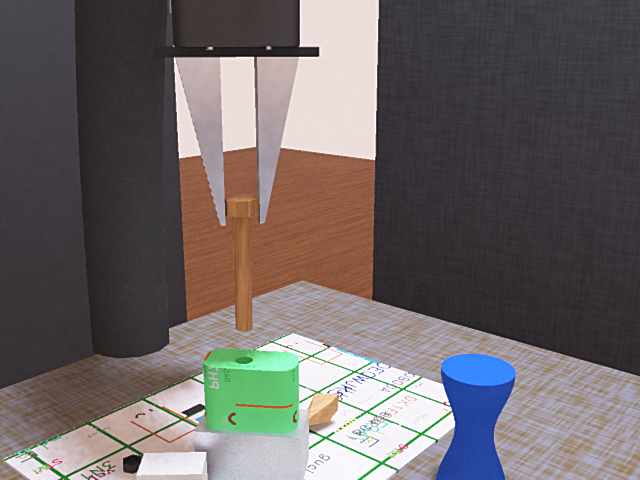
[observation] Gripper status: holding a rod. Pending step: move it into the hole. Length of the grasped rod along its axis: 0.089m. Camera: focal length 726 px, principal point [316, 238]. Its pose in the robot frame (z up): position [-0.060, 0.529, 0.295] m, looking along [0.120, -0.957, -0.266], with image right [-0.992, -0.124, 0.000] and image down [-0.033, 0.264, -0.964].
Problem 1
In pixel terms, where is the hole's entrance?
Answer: [244, 360]
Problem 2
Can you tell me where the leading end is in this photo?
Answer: [244, 328]
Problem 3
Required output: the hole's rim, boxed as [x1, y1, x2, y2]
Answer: [235, 356, 253, 364]
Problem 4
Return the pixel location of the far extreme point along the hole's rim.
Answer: [244, 356]
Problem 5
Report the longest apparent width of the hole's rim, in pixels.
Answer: 18 px
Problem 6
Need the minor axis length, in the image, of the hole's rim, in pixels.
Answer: 7 px
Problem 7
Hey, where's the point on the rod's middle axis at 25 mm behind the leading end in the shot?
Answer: [243, 292]
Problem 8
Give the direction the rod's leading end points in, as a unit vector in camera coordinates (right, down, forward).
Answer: [0.00, 0.96, 0.27]
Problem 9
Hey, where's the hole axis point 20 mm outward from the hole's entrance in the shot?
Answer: [243, 332]
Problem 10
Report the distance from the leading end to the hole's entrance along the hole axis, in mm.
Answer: 23.3 mm
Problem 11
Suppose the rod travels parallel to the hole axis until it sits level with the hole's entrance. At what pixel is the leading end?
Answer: [245, 360]
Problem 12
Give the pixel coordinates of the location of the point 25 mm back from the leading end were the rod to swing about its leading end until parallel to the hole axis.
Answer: [243, 292]
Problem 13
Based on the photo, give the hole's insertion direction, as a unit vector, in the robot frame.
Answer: [0.00, 0.00, -1.00]
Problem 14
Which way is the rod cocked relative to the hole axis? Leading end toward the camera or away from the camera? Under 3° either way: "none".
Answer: none
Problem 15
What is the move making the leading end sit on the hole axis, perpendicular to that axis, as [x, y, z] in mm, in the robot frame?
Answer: [0.7, 0.2, 0.0]
